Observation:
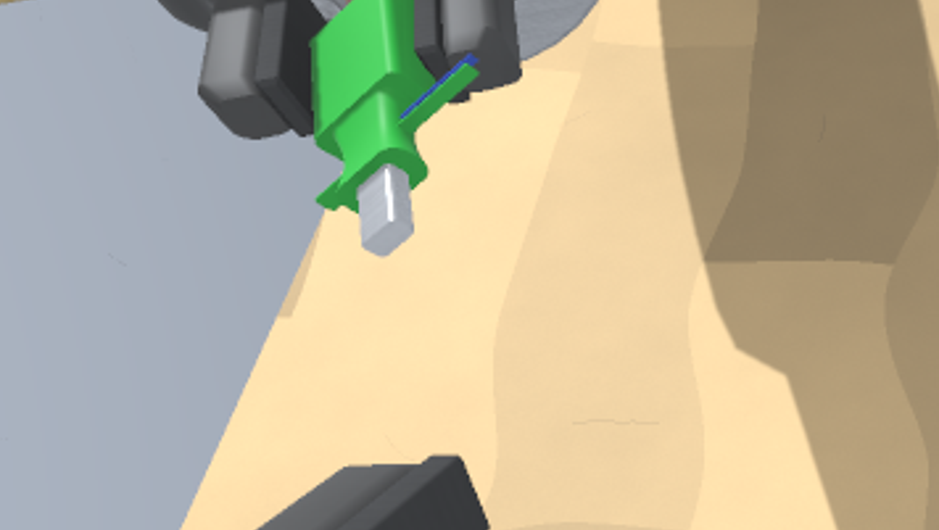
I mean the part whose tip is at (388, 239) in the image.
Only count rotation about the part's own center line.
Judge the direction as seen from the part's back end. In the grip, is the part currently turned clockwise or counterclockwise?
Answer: Clockwise

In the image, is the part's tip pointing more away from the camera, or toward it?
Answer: Toward

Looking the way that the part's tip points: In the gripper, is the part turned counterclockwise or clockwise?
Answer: Clockwise
